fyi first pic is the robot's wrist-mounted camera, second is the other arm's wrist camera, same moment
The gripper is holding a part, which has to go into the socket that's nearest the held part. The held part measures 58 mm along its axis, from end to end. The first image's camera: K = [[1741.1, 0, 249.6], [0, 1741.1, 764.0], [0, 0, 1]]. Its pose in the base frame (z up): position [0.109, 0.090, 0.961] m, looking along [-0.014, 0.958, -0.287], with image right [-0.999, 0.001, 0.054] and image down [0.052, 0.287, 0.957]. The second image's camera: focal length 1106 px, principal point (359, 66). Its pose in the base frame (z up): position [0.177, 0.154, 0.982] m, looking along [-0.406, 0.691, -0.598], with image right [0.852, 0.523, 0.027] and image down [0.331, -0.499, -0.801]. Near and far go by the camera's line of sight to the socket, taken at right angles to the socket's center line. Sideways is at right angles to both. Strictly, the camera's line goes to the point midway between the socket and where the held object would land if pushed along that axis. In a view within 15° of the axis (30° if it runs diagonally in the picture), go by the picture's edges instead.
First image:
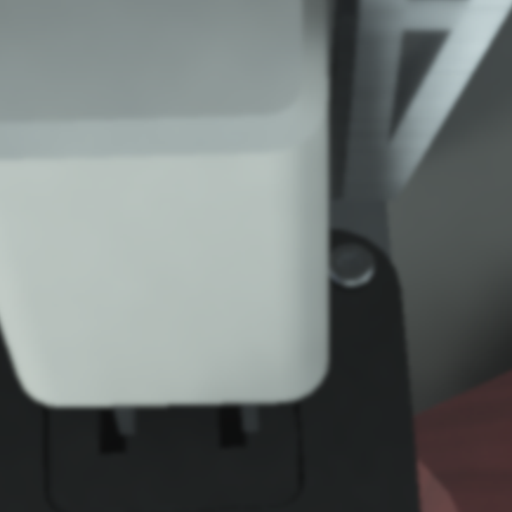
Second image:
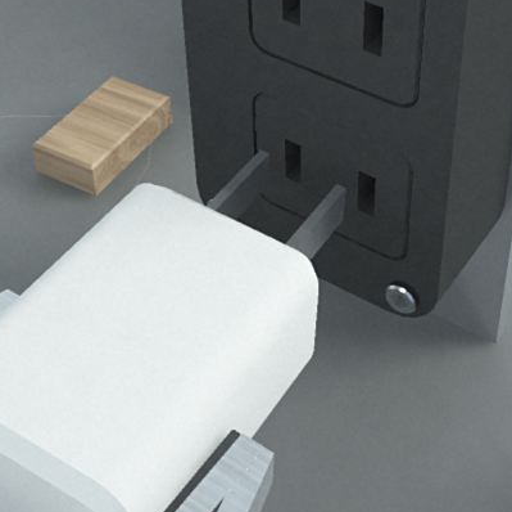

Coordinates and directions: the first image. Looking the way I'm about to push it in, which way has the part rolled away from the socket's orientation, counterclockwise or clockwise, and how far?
Clockwise, 3°.
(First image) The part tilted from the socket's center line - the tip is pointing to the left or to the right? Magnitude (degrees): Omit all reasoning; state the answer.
right, 2 degrees
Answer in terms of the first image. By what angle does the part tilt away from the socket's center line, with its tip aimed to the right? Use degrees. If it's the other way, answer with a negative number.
+2
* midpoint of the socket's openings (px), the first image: (171, 417)
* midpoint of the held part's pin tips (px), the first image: (190, 406)
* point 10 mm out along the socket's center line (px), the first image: (167, 370)
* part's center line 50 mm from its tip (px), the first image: (139, 90)
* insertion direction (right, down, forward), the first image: [0.00, 0.29, 0.96]
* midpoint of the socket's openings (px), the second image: (329, 177)
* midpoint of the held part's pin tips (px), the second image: (303, 183)
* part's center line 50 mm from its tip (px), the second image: (69, 445)
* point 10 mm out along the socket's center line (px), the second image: (290, 218)
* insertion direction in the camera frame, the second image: [0.52, -0.50, 0.69]
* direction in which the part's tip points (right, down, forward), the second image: [0.49, -0.51, 0.71]
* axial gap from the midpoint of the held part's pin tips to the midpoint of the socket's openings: 3.7 mm
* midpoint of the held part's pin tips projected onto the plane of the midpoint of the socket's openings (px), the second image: (317, 168)
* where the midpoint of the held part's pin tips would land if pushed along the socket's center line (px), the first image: (191, 423)
